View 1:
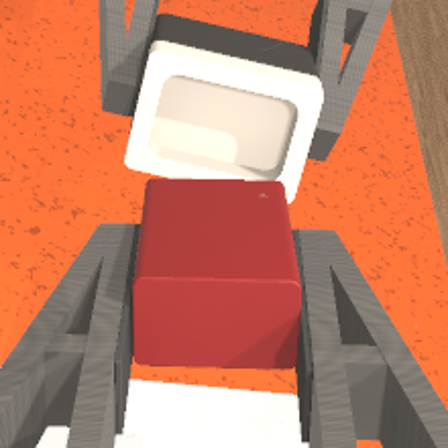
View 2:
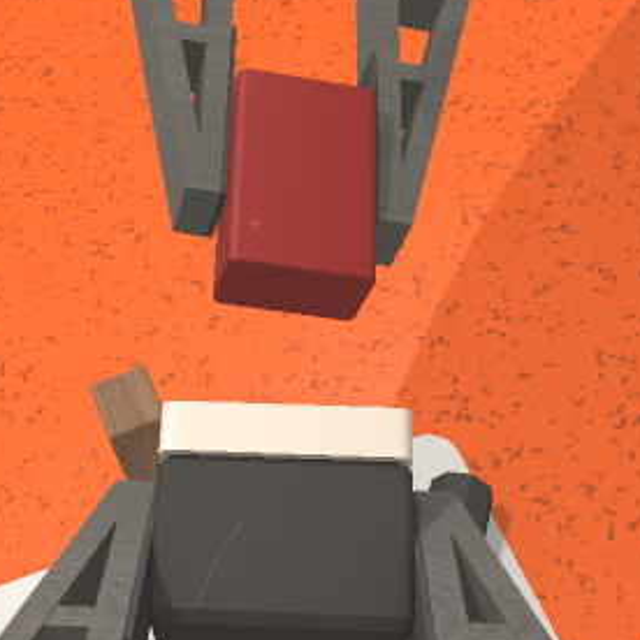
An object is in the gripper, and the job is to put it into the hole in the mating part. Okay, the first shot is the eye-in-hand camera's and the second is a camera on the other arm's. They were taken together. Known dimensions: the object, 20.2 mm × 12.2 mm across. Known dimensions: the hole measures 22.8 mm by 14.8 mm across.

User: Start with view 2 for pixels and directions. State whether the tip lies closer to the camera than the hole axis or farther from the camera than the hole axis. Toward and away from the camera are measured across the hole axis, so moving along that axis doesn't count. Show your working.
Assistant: View 2: tip at (292, 291), hole at (285, 440)
View 1: tip at (214, 217), hole at (222, 128)
Let g be the gap along the axis, d the offset away from view 2's camera, and s the offset to the right in view 2
s ≈ 0.4 mm
In view 2 it looks 20.1 mm out along the axis: 0.92 g - 0.4 d = 20.1
In view 1 it looks 12.8 mm out along the axis: 0.34 g + 0.9 d - 0.27 s = 12.8
Solving: g = 24.1 mm, d = 5.2 mm
Answer: farther
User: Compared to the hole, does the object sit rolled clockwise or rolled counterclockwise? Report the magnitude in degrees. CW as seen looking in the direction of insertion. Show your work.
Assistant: Across its tip, its midline runs from (219, 281) to (365, 301)
Matched to the hole, that would run from (218, 289) to (368, 293)
So it's rolled about 13° counterclockwise
Answer: counterclockwise, 13°
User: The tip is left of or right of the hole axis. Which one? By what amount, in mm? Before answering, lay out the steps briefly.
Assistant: Tip at (292, 291), hole at (285, 440)
Gap along the axis ≈ 24.2 mm
Pushed straight in, it lands at (287, 457)
Its miss has a component of 2.9 px right
Scale that way ≈ 8.03 px/mm
Offset = 2.9 / 8.03 = 0.4 mm
Answer: right, 0.4 mm
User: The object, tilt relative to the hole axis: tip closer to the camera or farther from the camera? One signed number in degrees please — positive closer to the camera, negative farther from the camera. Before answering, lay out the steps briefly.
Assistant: Tip at (292, 291)
30 mm back along its center line: (298, 112)
If it were straight, that would be at (298, 112)
The difference has a component of 0.0 px farther from the camera
At about 4.3 px/mm, that's 0.0 / 4.3 = 0.0 mm
Its back end leans asin(0.0 / 30) = 0° that way
Answer: 0
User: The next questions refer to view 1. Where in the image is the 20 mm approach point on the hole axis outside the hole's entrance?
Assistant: (224, 174)
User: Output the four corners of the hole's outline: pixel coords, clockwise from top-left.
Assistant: (165, 71), (302, 103), (278, 185), (145, 154)
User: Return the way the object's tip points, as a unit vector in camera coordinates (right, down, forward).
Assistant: [0.06, -0.33, 0.94]
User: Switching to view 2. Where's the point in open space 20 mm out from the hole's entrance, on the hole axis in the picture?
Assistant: (289, 299)
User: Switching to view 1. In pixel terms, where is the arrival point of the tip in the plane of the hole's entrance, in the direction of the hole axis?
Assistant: (213, 157)
